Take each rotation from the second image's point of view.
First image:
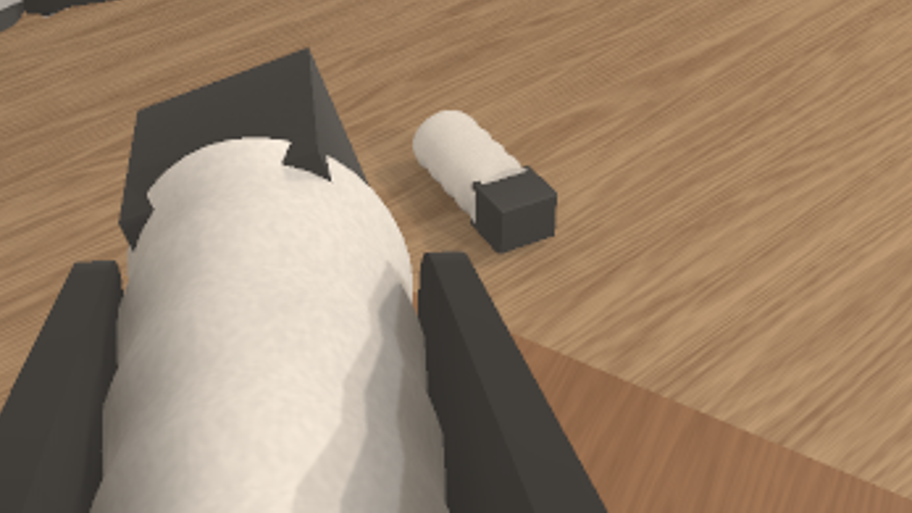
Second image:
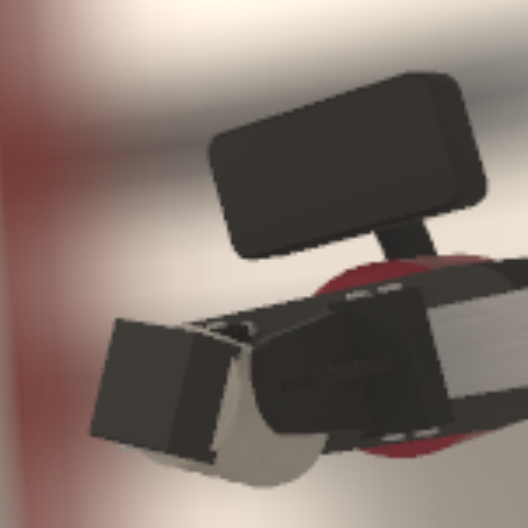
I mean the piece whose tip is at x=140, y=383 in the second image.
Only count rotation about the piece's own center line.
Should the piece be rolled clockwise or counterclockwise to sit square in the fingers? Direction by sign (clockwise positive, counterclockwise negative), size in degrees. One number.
-20.9

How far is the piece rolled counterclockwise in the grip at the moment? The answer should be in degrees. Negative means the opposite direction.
-20.9
